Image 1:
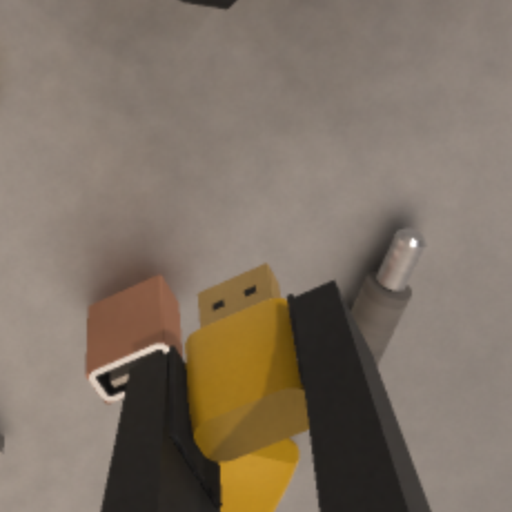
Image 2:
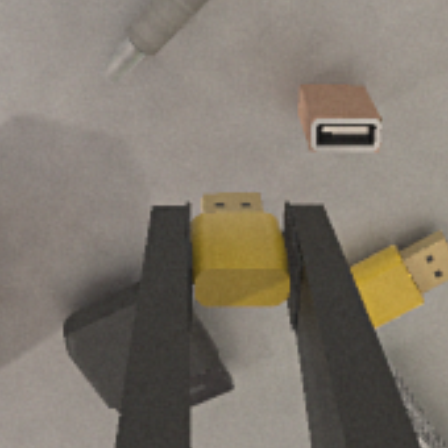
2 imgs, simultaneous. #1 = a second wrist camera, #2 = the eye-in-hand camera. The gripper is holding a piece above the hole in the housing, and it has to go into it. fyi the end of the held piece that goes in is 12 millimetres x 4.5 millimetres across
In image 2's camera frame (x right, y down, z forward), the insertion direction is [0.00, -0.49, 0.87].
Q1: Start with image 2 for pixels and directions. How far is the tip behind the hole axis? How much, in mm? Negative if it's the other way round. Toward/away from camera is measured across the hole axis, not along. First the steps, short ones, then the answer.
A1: Image 2: tip at [231, 202], hole at [346, 135]
Image 1: tip at [237, 287], hole at [134, 373]
Let g be the gap along the axis, d the offset away from image 2's camera, and s the offset to the right in image 2
s ≈ -26.8 mm
In image 2 it looks 3.5 mm out along the axis: 0.43 g + 0.89 d + 0.14 s = 3.5
In image 1 it looks -12.8 mm out along the axis: 0.61 g - 0.57 d + 0.54 s = -12.8
Solving: g = 7.1 mm, d = 4.7 mm
So: 4.7
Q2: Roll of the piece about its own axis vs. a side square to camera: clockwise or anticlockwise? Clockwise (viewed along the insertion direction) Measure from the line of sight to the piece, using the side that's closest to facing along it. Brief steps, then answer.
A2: Across its tip, its midline runs from [202, 202] to [259, 201]
Square to the camera, that would run from [202, 205] to [259, 198]
So it's rolled about 8° clockwise
So: clockwise
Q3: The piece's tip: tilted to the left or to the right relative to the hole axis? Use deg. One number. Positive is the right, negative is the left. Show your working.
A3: Tip at [231, 202]
30 mm back along its center line: [241, 279]
If it were straight, that would be at [240, 279]
The difference has a component of 0.9 px to the right
At about 5.57 px/mm, that's 0.9 / 5.57 = 0.2 mm
Its back end leans asin(0.2 / 30) = 0° that way
So: 0
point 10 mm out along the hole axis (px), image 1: [135, 410]
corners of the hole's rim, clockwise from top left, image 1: [94, 376], [160, 347], [175, 369], [109, 397]
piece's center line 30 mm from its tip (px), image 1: [254, 412]
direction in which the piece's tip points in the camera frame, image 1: [-0.03, -0.61, 0.79]
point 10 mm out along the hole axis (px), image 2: [354, 154]
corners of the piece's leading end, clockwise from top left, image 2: [202, 192], [260, 192], [259, 211], [202, 211]
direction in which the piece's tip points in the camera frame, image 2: [-0.01, -0.49, 0.87]
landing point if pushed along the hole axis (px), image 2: [229, 186]
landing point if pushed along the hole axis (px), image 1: [234, 262]
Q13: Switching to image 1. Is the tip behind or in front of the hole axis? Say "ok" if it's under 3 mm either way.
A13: in front
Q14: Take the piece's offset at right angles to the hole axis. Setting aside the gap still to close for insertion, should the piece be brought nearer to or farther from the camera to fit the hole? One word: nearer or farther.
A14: farther
